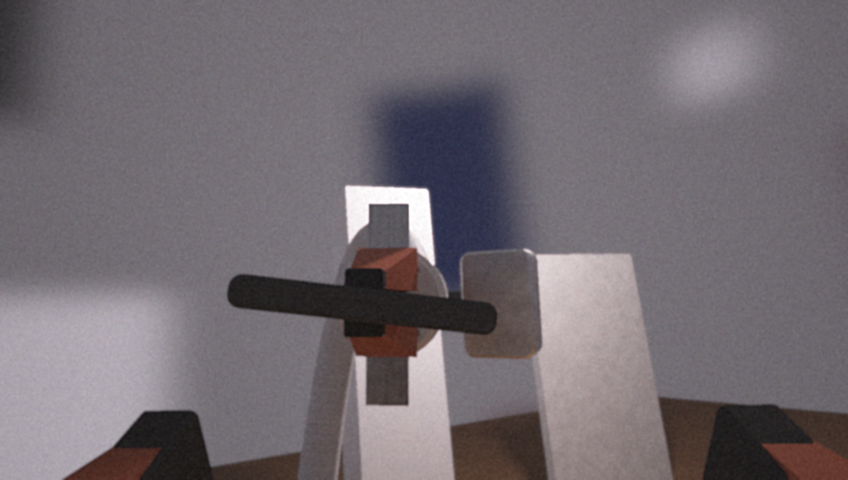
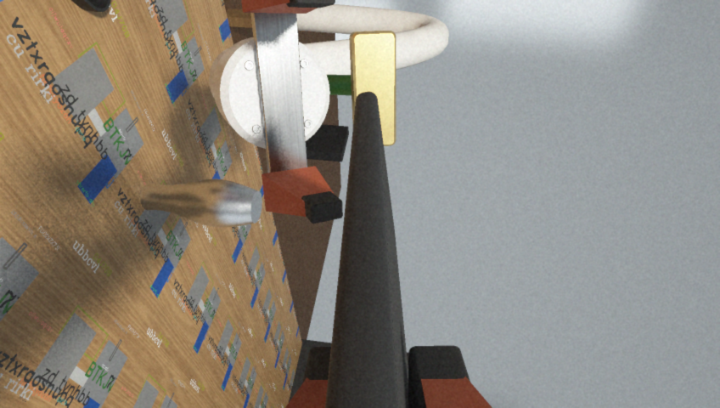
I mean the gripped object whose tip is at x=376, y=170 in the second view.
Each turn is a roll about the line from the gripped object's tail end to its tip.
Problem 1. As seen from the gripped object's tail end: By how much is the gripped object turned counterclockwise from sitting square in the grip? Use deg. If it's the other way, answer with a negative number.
6.5
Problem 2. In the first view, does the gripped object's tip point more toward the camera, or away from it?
Toward
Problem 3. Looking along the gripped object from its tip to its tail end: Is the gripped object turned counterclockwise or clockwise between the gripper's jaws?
Clockwise
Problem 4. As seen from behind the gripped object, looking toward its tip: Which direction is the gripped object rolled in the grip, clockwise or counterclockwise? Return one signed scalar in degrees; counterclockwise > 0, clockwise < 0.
6.5
